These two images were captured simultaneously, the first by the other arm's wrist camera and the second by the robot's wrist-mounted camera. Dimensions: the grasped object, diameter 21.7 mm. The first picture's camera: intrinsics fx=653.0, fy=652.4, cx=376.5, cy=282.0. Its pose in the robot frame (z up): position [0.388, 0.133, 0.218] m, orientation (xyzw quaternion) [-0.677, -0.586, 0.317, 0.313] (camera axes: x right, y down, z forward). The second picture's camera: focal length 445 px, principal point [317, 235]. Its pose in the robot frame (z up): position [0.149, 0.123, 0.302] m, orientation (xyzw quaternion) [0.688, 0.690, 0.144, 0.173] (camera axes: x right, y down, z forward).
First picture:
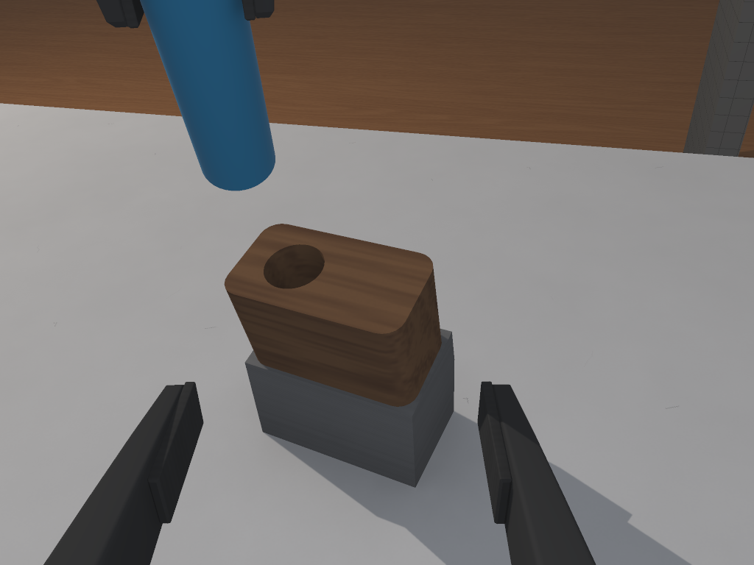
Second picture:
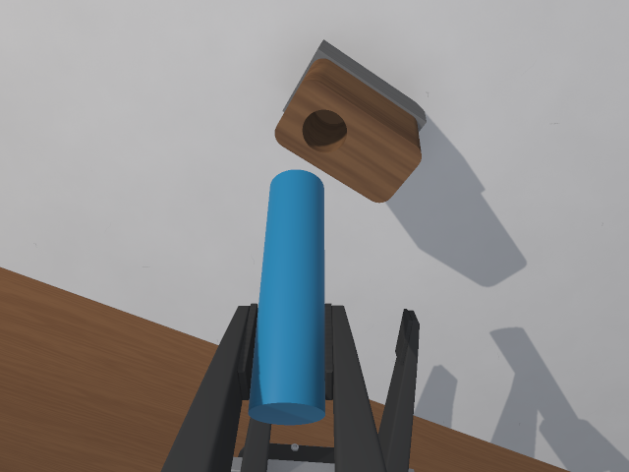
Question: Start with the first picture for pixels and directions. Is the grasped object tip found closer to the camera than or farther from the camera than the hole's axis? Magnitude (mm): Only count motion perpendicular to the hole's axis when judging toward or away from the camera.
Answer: Closer, 3.5 mm
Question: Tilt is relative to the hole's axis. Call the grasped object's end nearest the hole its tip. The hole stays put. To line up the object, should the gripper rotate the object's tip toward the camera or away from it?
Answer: Rotate the tip 19.0° toward the camera.
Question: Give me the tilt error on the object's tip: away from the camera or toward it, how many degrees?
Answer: Away from the camera, 19.0°
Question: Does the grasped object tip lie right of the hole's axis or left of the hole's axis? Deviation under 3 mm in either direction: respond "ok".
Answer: Left
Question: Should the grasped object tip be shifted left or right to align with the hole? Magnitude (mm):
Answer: Right, 5.8 mm
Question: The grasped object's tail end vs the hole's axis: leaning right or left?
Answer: Right
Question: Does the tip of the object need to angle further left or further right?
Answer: Further right
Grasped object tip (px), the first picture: [238, 160]
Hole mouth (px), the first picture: [294, 265]
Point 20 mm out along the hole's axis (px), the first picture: [280, 223]
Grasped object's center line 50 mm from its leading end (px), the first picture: [200, 22]
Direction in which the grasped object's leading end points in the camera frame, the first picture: [-0.02, 0.45, 0.89]
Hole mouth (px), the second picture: [324, 131]
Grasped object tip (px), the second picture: [297, 189]
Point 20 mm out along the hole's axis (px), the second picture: [319, 148]
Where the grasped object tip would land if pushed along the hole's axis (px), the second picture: [314, 140]
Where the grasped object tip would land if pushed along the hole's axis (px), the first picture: [280, 277]
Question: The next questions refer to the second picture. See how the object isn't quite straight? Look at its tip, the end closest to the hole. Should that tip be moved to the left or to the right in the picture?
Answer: Right
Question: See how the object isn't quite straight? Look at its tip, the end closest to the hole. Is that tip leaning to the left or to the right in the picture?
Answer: Left
